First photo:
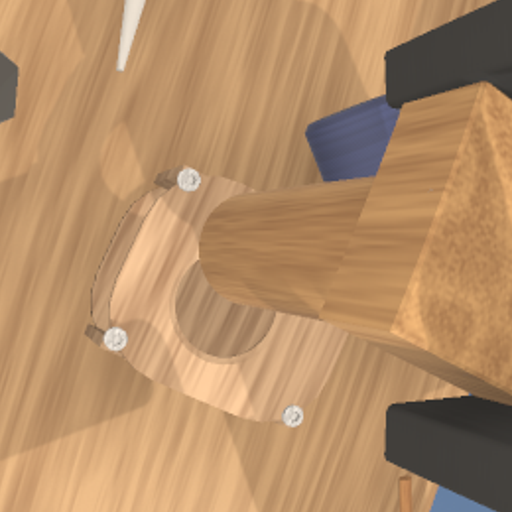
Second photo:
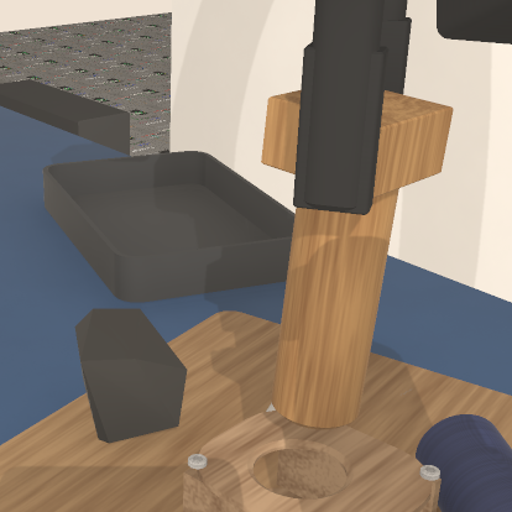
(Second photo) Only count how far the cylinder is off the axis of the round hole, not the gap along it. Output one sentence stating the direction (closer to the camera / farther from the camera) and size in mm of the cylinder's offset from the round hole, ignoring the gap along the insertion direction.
The cylinder is 13.4 mm farther from the camera.
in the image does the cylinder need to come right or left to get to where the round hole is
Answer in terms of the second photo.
left
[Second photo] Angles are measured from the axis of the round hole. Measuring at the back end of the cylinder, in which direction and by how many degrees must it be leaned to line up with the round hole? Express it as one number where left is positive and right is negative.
+3°
